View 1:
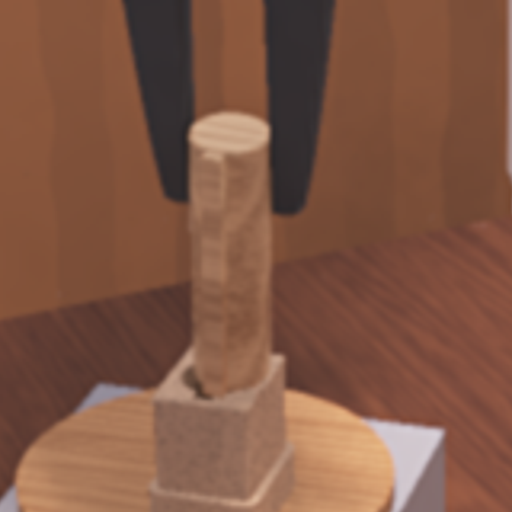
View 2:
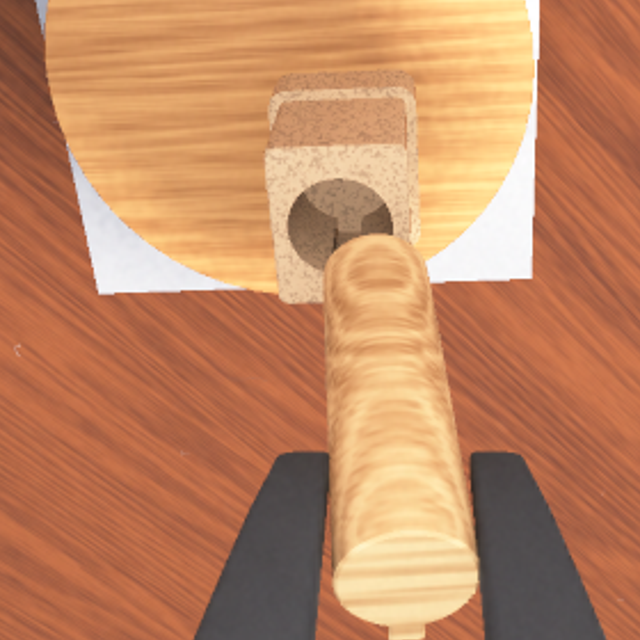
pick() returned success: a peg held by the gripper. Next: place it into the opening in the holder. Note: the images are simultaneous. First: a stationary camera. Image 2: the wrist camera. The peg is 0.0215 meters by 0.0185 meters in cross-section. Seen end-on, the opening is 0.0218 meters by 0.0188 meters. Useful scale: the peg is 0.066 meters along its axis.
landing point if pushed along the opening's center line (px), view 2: (376, 261)
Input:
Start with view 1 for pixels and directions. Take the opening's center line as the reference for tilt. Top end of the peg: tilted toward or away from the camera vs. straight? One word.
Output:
toward
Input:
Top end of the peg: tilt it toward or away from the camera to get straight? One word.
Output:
away
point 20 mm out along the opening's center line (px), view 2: (333, 281)
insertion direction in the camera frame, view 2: [0.00, -0.50, 0.87]
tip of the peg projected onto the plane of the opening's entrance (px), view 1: (232, 392)
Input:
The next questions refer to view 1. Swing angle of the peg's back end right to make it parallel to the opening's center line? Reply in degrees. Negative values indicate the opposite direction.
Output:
-1
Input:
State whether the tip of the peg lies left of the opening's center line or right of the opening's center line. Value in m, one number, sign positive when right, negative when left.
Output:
+0.0033
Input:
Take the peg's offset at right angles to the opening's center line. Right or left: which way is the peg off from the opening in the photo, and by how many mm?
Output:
Right, 3.3 mm
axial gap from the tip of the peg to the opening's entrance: 0.0060 m
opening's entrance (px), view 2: (340, 227)
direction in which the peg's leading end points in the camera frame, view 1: [0.02, 0.83, 0.55]
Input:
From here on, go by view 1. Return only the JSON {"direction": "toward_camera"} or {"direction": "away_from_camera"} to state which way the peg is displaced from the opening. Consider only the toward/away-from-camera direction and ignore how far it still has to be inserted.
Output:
{"direction": "toward_camera"}
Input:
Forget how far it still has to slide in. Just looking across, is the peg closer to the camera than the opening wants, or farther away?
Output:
closer
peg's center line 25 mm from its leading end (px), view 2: (385, 369)
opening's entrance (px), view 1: (218, 376)
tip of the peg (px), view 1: (231, 370)
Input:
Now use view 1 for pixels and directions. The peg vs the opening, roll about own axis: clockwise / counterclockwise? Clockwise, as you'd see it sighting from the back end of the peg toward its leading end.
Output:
clockwise
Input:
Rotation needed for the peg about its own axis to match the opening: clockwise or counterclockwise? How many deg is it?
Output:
2° counterclockwise
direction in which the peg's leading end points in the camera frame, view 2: [-0.08, -0.60, 0.80]
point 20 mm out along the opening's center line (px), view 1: (215, 303)
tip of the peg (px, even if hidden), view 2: (375, 277)
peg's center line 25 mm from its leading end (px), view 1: (231, 283)
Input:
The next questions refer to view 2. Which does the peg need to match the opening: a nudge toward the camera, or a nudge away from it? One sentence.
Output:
It needs a nudge toward the camera.
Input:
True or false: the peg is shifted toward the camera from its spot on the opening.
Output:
False
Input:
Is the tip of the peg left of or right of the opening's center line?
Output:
right
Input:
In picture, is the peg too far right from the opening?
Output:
Yes
